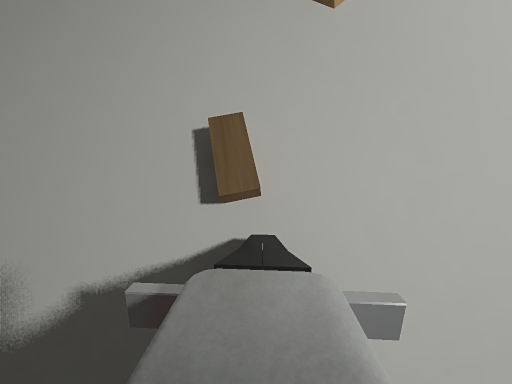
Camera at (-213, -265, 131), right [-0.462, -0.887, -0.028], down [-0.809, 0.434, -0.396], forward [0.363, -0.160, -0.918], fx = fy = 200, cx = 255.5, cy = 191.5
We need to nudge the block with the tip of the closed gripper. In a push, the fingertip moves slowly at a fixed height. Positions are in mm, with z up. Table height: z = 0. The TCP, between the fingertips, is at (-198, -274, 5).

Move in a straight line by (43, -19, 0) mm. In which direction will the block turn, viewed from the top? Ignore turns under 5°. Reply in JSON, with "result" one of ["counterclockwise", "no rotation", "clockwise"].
{"result": "counterclockwise"}
